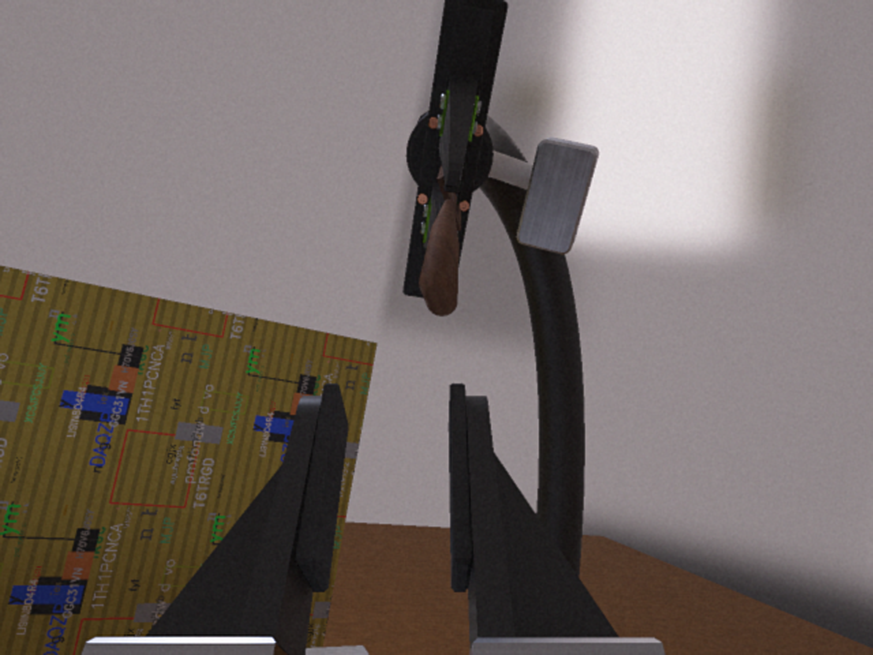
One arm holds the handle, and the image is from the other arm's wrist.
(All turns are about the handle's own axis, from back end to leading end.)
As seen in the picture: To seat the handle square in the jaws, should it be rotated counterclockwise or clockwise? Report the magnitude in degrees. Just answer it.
29° clockwise

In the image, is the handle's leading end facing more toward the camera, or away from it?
toward

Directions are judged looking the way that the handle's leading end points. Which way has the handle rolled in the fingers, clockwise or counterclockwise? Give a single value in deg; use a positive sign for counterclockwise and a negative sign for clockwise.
-29

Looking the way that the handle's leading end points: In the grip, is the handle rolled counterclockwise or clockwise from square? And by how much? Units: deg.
29° clockwise
